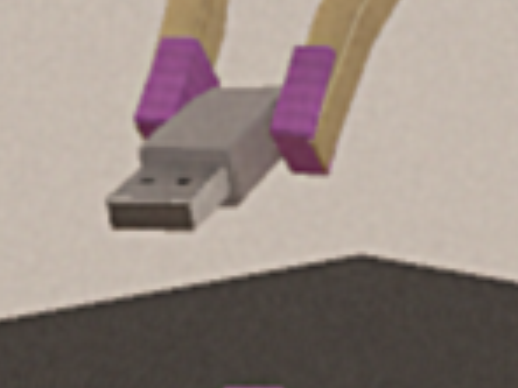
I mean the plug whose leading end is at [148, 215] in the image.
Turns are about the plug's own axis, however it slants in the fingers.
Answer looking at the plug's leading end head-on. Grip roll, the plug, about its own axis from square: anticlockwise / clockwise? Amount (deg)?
anticlockwise, 5°

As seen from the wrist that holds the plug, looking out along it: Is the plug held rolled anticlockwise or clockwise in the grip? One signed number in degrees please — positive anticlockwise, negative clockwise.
-5
